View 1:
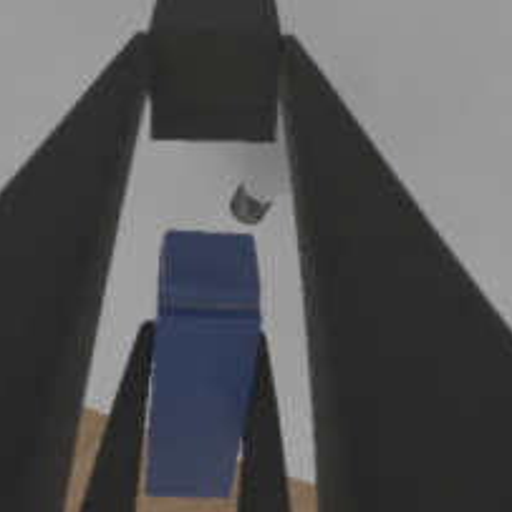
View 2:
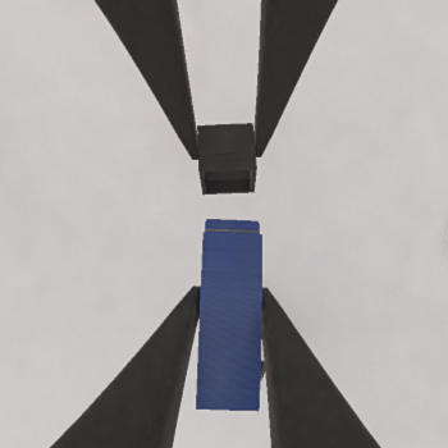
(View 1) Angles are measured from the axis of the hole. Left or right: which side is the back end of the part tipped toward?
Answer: Left

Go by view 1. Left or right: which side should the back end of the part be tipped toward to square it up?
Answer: Right

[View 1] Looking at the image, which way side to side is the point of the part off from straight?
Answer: Right

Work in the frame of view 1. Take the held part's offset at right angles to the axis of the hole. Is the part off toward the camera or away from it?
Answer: toward
